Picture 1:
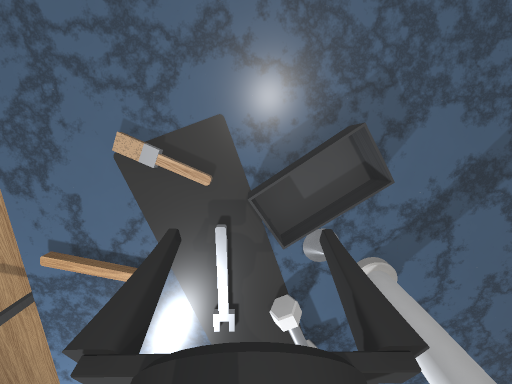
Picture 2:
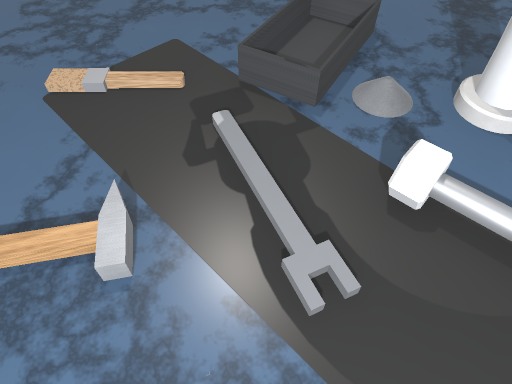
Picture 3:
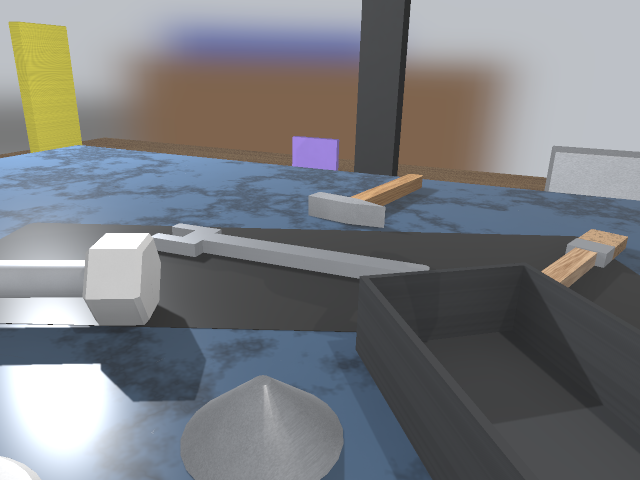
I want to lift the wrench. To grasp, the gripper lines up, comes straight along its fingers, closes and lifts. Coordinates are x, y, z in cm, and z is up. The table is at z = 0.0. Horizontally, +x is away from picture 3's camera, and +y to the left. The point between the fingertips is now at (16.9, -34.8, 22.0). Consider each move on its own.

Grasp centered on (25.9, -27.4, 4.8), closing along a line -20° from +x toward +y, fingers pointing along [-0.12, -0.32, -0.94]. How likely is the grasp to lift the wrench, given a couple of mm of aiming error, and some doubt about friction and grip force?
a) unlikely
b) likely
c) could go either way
a

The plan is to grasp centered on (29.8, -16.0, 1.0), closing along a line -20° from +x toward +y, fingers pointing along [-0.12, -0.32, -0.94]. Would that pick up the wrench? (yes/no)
yes

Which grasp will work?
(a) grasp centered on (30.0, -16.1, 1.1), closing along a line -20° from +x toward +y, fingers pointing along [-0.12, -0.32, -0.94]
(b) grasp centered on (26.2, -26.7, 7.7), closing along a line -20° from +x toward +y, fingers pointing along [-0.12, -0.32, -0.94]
(a)

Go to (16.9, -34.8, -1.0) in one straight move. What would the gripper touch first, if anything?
The tray

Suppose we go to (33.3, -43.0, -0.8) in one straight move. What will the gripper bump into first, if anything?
The paintbrush

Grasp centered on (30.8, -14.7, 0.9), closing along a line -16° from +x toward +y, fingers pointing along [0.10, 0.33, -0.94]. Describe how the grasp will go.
It's held firmly, and lifts cleanly.
